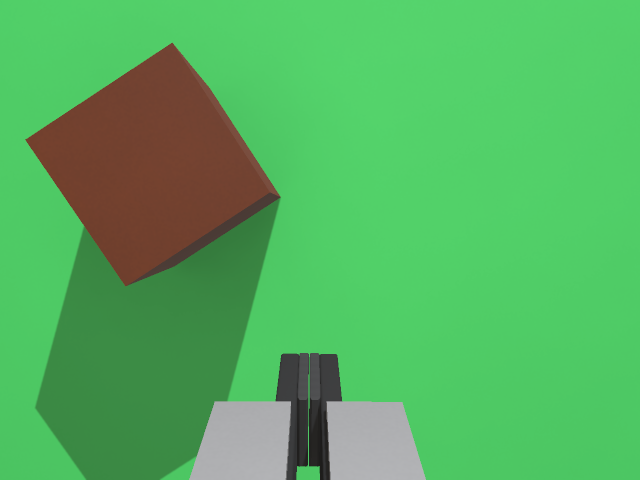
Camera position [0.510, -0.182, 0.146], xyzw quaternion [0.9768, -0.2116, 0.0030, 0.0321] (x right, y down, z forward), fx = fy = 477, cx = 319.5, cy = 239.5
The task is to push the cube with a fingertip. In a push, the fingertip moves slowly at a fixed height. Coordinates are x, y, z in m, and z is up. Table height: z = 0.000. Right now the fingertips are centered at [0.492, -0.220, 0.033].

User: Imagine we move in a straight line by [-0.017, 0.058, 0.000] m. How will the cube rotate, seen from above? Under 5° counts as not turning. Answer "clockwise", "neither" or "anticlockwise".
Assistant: clockwise

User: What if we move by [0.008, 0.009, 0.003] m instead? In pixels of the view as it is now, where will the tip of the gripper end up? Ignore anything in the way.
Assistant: [323, 340]

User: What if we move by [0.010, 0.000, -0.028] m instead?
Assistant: [338, 336]

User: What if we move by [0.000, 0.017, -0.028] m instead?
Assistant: [285, 298]
